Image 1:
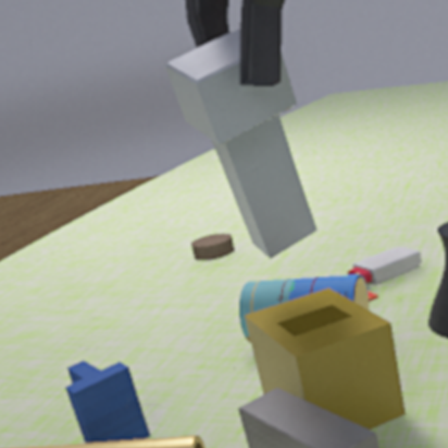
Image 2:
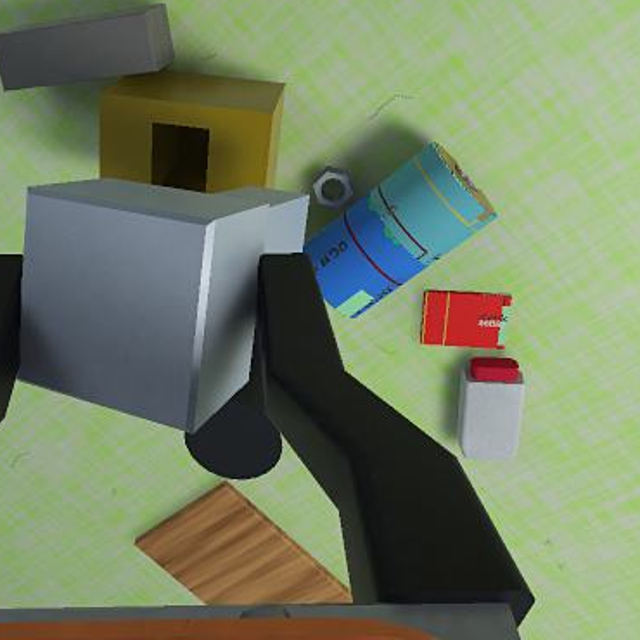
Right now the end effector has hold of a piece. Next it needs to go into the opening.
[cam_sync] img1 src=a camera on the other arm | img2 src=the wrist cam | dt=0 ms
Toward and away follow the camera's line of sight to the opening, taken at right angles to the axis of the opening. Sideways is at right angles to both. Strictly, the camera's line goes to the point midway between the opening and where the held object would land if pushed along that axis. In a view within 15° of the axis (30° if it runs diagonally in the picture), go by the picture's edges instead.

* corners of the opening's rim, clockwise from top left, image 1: [276, 323], [332, 304], [352, 316], [294, 336]
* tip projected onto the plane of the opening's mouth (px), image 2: [283, 198]
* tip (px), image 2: [274, 233]
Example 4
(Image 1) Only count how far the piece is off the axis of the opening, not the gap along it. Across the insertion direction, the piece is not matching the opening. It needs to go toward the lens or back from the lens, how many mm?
Toward the lens, 34.7 mm.
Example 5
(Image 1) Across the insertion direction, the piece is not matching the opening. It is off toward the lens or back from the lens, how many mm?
Back from the lens, 34.7 mm.
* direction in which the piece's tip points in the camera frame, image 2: [0.38, -0.12, 0.92]
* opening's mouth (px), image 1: [314, 319]
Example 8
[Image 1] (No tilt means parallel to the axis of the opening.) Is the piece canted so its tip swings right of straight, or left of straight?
Right
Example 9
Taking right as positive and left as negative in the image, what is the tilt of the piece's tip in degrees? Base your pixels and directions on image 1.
9°
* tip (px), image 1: [284, 237]
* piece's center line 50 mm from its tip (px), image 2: [202, 265]
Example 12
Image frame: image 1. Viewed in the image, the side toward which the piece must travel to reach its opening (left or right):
Right
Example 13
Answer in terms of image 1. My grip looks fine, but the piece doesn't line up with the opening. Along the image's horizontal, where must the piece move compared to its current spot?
To the right of it.
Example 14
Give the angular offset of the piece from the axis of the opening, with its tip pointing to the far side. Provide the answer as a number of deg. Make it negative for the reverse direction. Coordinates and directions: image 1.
18
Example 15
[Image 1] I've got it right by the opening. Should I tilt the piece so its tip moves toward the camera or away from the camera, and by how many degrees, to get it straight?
Tip toward the camera, 18°
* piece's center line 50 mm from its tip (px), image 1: [249, 139]
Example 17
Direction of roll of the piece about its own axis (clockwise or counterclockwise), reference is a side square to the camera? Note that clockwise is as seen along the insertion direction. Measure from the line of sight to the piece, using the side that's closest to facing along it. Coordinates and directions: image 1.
counterclockwise
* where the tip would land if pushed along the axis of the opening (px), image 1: [295, 293]
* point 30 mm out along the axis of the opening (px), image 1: [300, 249]
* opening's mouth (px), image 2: [179, 164]
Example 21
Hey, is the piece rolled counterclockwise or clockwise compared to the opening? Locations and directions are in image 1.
counterclockwise
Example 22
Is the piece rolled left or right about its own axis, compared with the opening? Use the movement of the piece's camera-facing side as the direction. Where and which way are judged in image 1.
right
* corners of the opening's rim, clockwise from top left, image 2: [152, 122], [209, 129], [204, 205], [150, 198]
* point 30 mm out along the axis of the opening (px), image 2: [154, 199]
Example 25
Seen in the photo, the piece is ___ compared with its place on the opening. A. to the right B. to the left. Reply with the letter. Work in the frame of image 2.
A
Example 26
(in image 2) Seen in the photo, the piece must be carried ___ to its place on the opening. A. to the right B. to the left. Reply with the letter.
B
